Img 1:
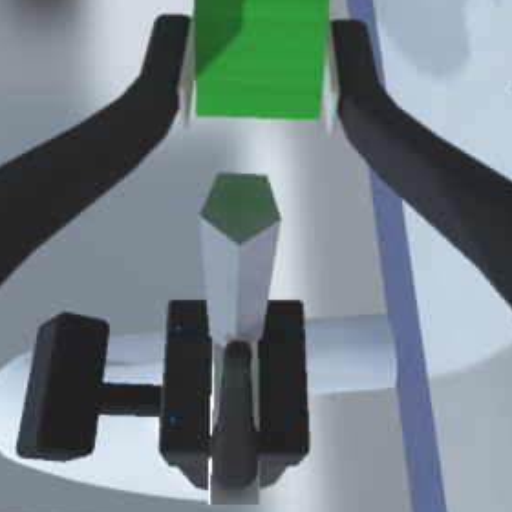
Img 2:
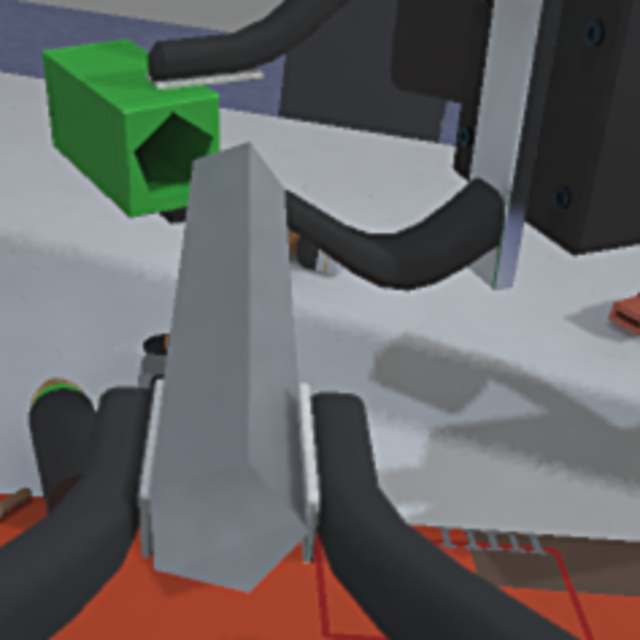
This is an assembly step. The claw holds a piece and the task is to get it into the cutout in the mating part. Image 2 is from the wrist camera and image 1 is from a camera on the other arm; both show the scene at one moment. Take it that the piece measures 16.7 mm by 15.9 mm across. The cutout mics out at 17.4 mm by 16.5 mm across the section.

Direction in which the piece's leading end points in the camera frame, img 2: [0.04, -0.59, 0.81]
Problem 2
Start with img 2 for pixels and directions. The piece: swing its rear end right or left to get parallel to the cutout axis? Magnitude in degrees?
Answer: Right, 28 degrees
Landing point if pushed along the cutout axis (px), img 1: [243, 89]
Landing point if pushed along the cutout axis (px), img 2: [173, 143]
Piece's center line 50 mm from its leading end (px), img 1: [238, 282]
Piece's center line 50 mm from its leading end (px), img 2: [229, 318]
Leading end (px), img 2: [234, 188]
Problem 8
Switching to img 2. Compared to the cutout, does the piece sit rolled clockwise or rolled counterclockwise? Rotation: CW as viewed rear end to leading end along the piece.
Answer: Clockwise
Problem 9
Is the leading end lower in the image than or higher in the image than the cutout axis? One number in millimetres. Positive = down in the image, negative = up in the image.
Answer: -2.9
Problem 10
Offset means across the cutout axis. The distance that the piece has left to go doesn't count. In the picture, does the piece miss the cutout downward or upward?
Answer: It misses upward in the picture.
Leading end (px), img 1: [241, 204]
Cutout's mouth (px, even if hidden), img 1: [258, 90]
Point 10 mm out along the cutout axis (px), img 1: [257, 136]
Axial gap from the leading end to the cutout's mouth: 26.9 mm
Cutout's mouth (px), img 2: [174, 158]
